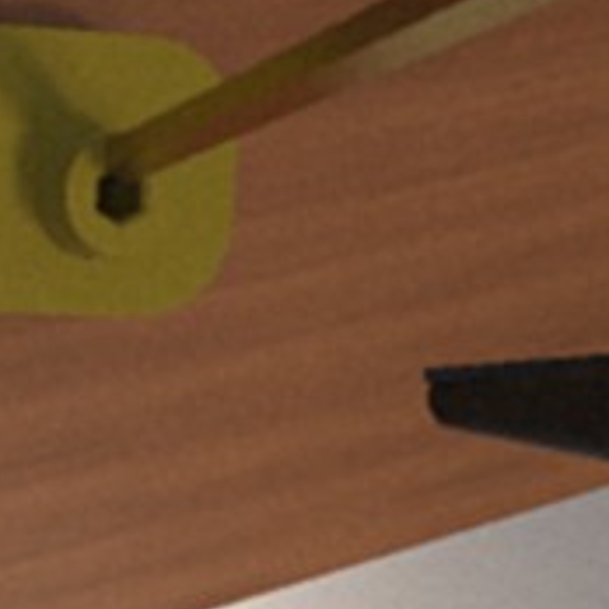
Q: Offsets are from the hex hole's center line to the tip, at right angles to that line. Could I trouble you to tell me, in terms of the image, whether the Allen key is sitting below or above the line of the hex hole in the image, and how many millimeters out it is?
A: Above, 3.8 mm
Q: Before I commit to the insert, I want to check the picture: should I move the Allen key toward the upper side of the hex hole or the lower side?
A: Move it toward the lower side in the picture.
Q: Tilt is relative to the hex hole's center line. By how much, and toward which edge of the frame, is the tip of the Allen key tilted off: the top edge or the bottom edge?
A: 7.4° toward the bottom edge
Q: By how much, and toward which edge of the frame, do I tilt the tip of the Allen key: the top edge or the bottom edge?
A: 7.4° toward the top edge
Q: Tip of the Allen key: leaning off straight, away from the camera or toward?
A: Away
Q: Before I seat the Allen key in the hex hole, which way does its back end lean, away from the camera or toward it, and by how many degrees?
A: Toward the camera, by 3.7 degrees.
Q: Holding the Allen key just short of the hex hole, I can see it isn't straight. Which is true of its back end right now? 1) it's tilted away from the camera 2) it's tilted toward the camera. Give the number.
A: 2
